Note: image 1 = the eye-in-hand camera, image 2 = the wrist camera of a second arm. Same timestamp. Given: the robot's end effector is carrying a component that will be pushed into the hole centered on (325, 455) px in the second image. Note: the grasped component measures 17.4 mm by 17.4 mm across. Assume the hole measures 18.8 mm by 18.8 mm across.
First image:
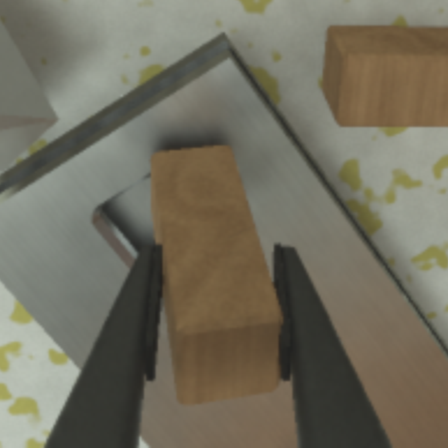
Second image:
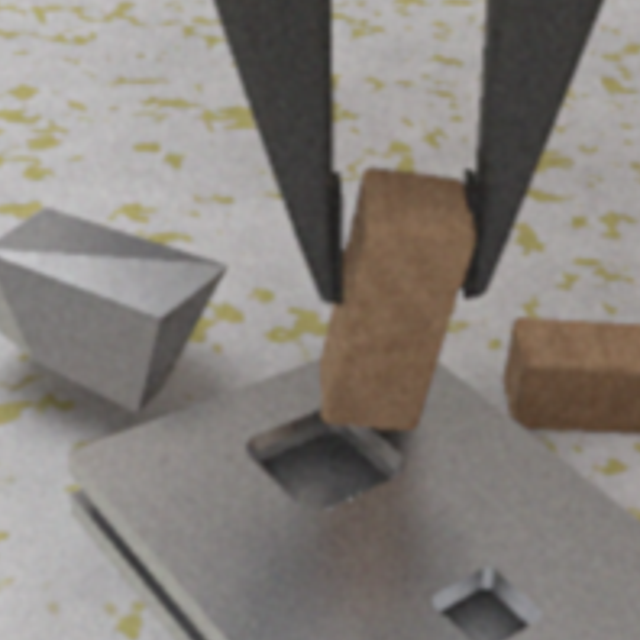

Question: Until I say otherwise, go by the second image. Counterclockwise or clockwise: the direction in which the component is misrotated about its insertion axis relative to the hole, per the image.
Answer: clockwise
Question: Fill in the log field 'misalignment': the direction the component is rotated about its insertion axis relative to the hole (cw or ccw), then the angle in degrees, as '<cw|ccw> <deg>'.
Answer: cw 33
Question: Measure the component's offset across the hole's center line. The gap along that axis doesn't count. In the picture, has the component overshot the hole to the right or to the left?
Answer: It has overshot to the right.
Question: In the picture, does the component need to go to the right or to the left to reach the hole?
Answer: It needs to go to the left.
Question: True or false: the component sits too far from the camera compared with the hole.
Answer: True
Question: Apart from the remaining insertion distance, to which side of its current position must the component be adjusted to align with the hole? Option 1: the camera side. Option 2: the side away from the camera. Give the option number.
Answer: 1
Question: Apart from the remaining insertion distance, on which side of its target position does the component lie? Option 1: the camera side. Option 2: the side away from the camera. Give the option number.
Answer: 2
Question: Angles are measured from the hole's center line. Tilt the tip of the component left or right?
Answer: Right
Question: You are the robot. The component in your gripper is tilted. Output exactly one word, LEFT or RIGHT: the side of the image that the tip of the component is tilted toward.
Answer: LEFT
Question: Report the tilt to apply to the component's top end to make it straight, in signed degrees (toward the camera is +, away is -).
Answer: -6°
